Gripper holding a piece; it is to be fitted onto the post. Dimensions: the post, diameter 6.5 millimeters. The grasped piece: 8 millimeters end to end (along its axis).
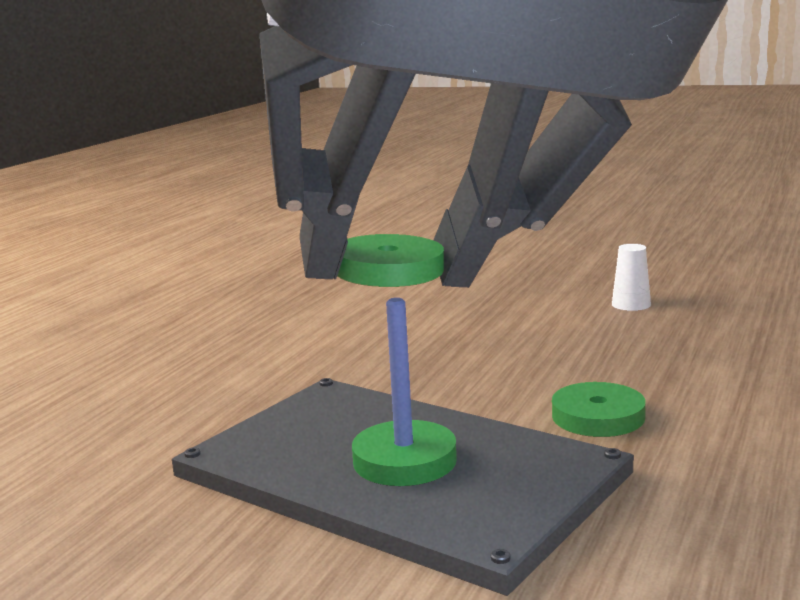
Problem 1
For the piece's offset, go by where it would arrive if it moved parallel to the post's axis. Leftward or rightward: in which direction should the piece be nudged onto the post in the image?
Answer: Rightward

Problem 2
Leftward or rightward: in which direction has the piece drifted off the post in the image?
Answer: Leftward

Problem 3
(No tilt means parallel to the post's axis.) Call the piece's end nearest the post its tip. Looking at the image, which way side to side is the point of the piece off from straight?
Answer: Left

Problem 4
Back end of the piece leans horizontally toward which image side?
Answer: Right
